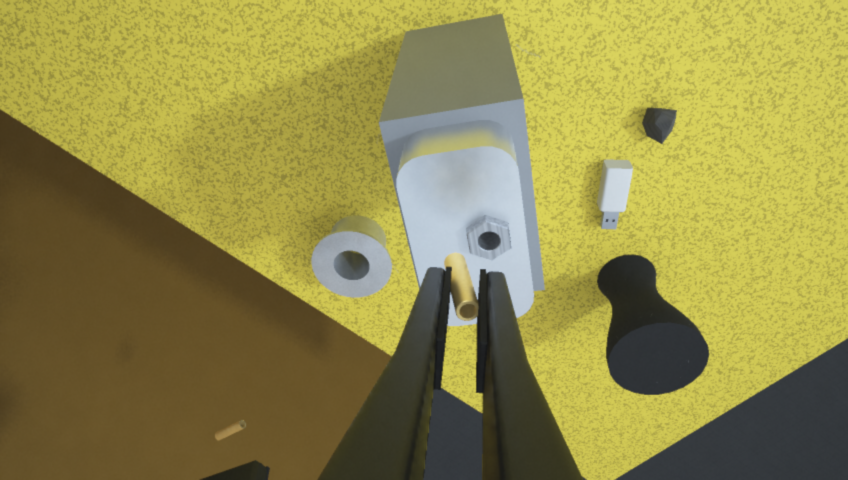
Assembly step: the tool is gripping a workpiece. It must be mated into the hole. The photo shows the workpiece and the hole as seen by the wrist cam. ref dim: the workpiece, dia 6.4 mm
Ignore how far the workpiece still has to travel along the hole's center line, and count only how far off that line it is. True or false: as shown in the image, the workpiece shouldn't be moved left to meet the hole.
True
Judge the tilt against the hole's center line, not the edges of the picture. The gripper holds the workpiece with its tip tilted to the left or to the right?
The tip is tilted to the left.
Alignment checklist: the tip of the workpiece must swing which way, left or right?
right
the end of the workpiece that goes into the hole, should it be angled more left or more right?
right
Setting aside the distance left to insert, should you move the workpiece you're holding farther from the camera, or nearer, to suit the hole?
Farther
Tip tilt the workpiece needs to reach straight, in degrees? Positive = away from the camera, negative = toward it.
-4°
